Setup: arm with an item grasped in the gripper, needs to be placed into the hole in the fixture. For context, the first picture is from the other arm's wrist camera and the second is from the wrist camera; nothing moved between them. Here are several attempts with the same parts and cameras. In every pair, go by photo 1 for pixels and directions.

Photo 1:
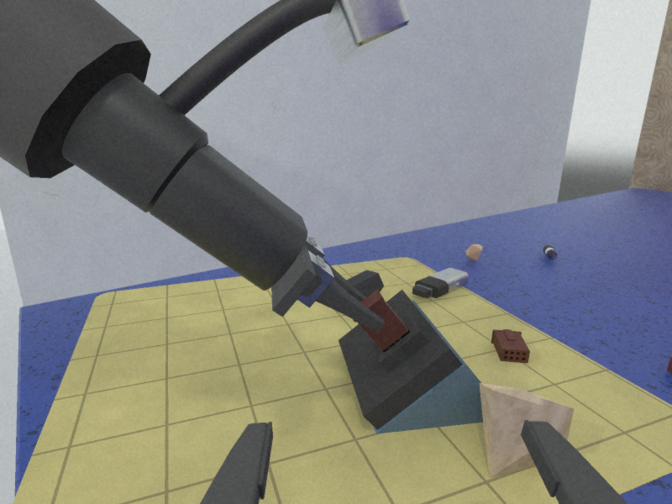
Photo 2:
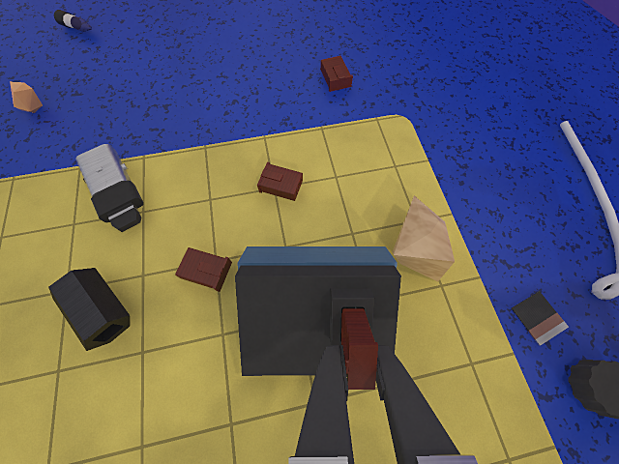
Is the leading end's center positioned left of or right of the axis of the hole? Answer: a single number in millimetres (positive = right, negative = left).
0.0
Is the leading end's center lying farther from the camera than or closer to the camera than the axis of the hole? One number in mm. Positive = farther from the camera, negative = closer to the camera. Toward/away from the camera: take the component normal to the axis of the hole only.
0.0
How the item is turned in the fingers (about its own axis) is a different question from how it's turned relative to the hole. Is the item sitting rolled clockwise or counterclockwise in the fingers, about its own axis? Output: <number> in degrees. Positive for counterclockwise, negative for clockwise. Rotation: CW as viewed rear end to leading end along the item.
0
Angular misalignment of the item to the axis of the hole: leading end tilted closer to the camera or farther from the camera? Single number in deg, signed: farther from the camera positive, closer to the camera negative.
0
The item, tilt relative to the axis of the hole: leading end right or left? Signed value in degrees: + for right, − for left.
0

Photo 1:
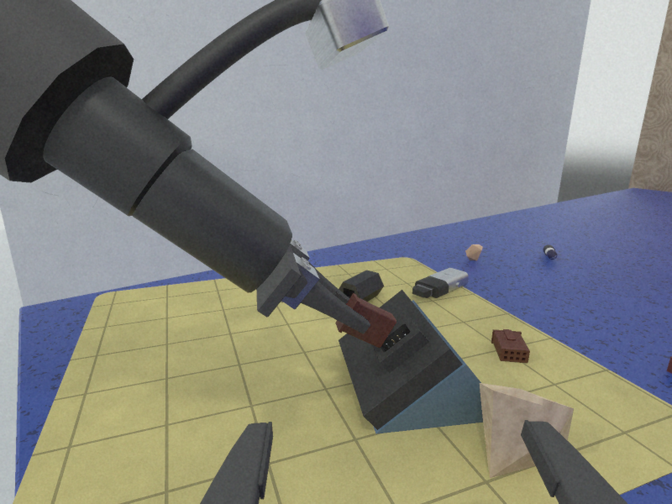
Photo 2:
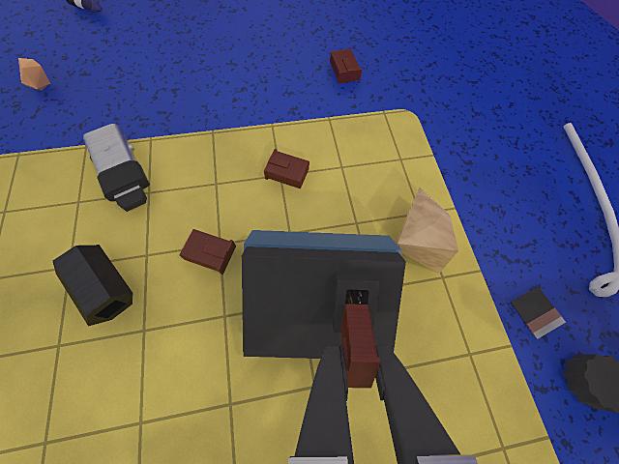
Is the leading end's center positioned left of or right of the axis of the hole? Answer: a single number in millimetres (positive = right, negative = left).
-1.0
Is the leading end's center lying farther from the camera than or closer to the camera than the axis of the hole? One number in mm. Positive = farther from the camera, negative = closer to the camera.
1.9
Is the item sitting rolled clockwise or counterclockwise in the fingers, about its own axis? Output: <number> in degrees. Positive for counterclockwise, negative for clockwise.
-2
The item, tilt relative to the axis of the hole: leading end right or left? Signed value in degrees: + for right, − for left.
21
